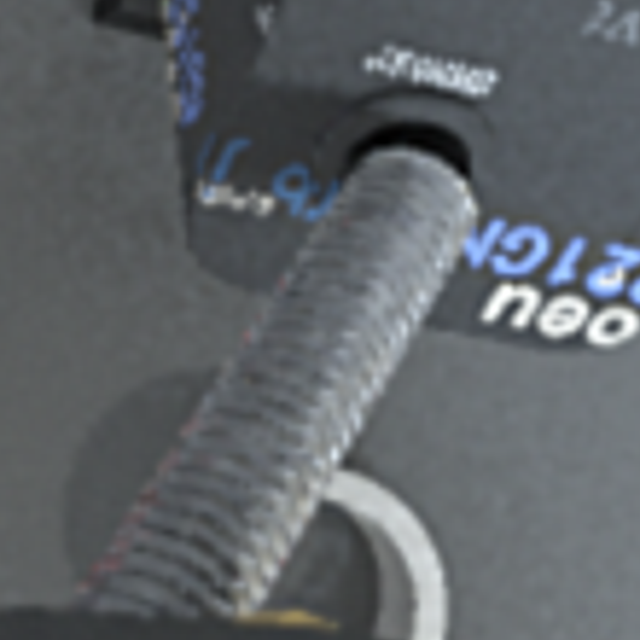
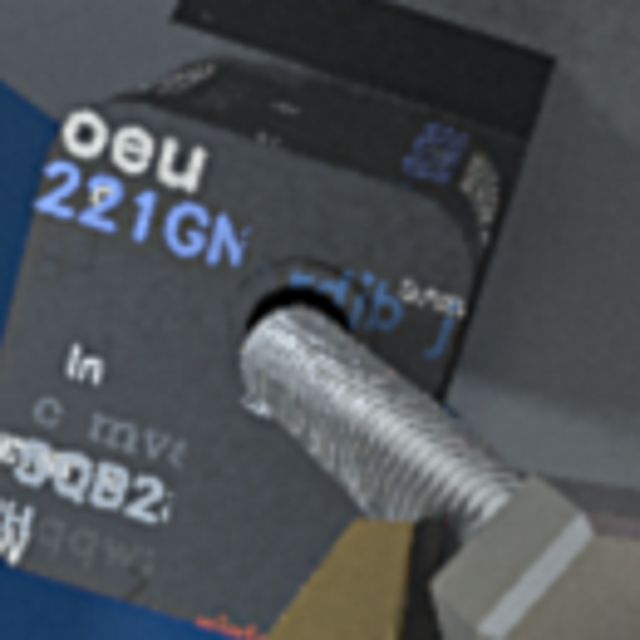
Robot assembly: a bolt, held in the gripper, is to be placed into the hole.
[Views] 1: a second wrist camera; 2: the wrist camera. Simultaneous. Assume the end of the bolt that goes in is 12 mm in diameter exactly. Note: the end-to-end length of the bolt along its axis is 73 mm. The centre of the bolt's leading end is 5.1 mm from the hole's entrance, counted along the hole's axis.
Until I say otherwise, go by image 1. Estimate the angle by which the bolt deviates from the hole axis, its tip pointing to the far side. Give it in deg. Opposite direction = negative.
9

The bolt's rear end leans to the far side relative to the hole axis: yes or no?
no

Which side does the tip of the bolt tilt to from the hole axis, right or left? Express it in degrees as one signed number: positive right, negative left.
27

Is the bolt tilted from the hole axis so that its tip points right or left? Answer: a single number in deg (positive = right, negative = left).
27

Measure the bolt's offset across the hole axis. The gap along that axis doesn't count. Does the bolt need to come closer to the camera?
No.

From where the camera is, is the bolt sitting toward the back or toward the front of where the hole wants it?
front
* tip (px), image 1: x=413, y=200
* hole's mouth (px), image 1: x=404, y=173
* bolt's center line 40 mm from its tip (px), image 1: x=227, y=504
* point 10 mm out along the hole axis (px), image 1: x=420, y=245
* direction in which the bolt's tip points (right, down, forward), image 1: [0.48, -0.63, 0.62]
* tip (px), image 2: x=291, y=357
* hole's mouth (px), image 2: x=299, y=335
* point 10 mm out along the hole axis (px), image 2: x=282, y=362
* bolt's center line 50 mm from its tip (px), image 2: x=478, y=526
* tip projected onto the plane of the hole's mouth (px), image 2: x=299, y=344
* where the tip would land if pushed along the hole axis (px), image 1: x=405, y=164
